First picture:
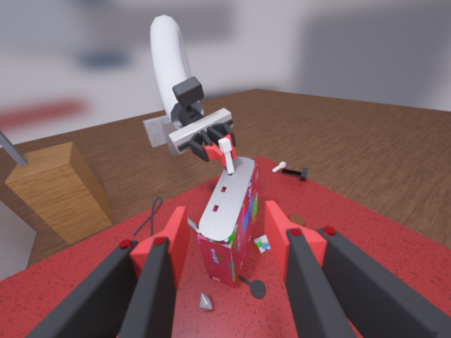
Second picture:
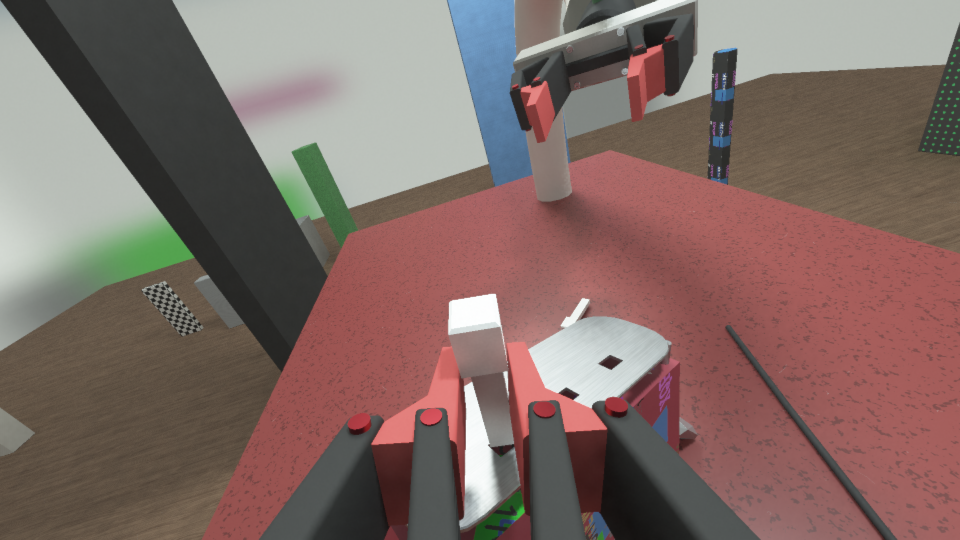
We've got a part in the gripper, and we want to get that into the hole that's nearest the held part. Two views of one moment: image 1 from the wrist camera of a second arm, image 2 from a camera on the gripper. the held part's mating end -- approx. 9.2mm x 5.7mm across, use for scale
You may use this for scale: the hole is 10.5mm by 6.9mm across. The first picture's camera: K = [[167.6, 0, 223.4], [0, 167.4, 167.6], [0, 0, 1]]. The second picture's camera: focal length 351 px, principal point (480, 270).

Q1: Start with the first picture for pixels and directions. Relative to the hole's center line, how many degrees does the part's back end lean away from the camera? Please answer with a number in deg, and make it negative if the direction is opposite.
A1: 15.6
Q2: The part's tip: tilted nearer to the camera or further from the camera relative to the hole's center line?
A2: nearer
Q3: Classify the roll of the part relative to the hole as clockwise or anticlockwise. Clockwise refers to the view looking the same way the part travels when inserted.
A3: clockwise
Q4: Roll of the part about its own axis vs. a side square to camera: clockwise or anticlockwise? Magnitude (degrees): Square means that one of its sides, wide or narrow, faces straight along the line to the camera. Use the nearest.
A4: Unclear from this view: somewhere between 7.0° anticlockwise and 63.0° anticlockwise. A closer look or another angle would help.
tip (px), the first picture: (230, 172)
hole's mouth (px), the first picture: (230, 173)
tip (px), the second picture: (502, 437)
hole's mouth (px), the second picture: (505, 442)
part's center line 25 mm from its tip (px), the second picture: (492, 392)
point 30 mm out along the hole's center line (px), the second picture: (500, 370)
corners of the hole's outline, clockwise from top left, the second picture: (487, 445), (508, 429), (522, 440), (500, 457)
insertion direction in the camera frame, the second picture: [0.07, 0.94, 0.33]
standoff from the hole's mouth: 2 mm
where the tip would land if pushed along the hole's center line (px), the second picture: (503, 442)
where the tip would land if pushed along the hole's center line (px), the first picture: (231, 172)
